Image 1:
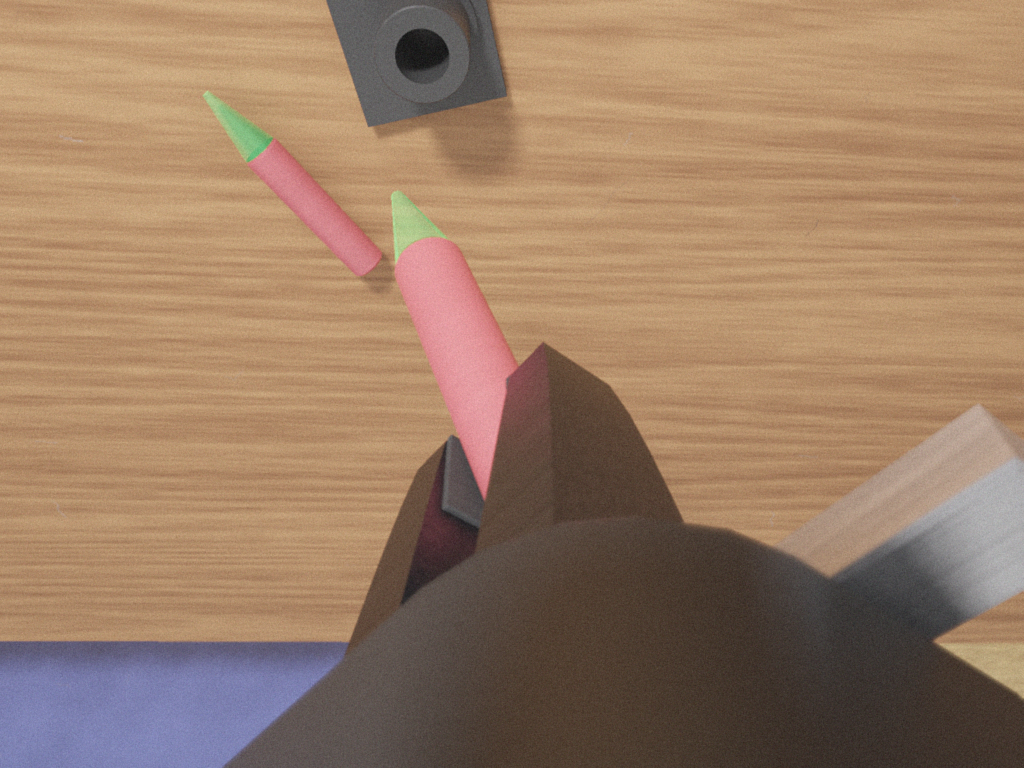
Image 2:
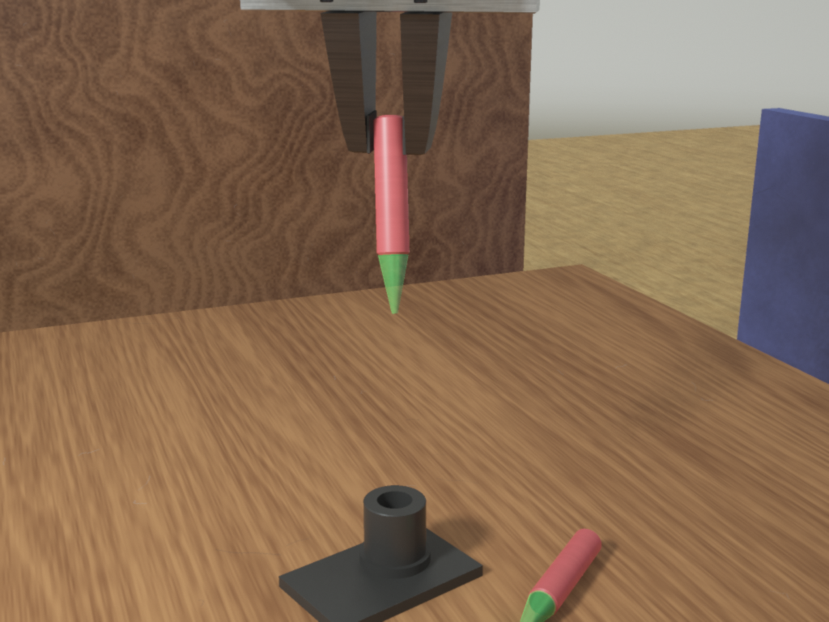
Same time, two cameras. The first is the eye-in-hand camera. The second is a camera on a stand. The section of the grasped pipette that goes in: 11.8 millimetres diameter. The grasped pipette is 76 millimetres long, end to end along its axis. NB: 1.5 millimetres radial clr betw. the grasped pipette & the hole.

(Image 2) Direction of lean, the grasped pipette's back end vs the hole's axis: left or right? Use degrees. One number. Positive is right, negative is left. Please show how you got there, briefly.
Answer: Tip at (394, 313)
50 mm back along its center line: (391, 184)
If it were straight, that would be at (394, 186)
The difference has a component of 2.9 px left
At about 2.63 px/mm, that's 2.9 / 2.63 = 1.1 mm
Its back end leans asin(1.1 / 50) = 1° that way, so its tip points right
Answer: -1
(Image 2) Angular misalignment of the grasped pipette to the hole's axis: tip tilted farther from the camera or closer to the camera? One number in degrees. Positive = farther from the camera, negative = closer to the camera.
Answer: -18
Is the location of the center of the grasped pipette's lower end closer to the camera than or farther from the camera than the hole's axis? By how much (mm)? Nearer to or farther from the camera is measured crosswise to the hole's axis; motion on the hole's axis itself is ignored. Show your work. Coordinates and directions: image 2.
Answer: Image 2: tip at (394, 313), hole at (394, 499)
Image 1: tip at (397, 195), hole at (422, 56)
Let g be the gap along the axis, d the offset away from image 2's camera, and s the offset to the right in image 2
s ≈ 0.4 mm
In image 2 it looks 71.2 mm out along the axis: 0.88 g + 0.48 d = 71.2
In image 1 it looks -1.4 mm across the axis (right is positive): 0.97 d - 0.24 s = -1.4
Solving: g = 81.6 mm, d = -1.3 mm
Answer: 1.3 mm closer
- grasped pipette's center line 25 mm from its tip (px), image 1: (431, 271)
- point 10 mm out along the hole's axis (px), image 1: (420, 69)
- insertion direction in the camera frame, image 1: [-0.04, -0.63, 0.77]
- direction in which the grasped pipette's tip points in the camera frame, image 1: [-0.33, -0.68, 0.66]
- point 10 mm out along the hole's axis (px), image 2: (394, 478)
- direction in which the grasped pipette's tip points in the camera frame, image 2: [0.03, 1.00, 0.01]
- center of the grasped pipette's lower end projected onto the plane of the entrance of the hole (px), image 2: (395, 501)
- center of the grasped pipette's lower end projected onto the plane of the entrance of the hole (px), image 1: (417, 55)
